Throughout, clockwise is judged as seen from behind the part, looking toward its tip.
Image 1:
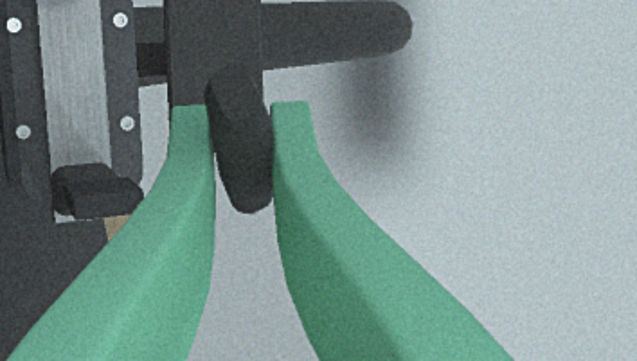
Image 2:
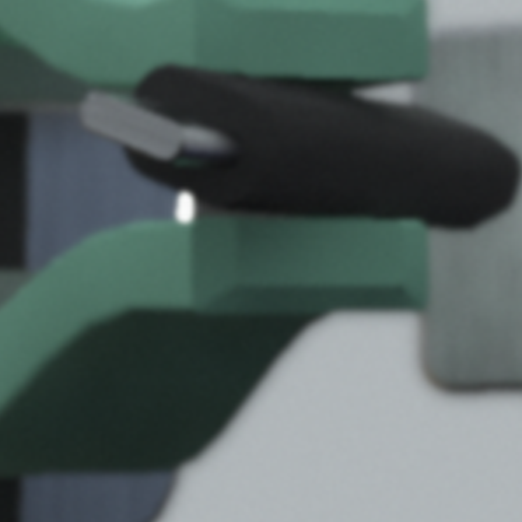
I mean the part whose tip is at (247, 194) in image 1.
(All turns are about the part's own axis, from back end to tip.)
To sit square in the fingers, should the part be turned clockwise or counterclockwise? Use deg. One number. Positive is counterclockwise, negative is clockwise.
-19

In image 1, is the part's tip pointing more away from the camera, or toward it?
Away
